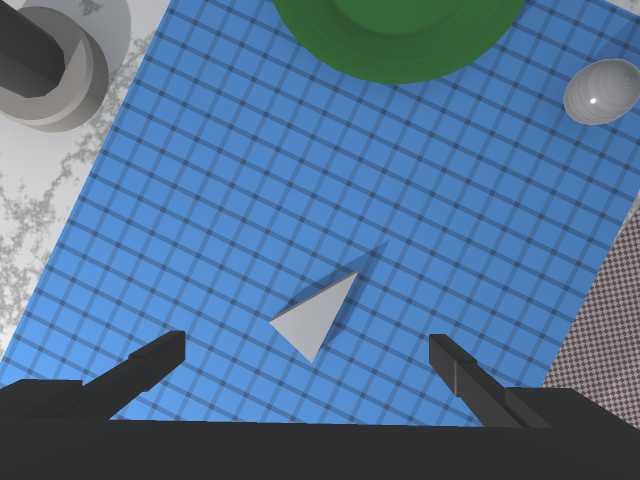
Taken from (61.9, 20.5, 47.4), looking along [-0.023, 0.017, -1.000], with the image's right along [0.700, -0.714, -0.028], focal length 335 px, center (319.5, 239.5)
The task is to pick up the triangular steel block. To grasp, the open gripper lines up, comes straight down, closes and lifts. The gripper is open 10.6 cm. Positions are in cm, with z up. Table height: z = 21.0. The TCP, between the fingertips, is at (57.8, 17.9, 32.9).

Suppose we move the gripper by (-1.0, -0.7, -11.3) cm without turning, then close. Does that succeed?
Yes.
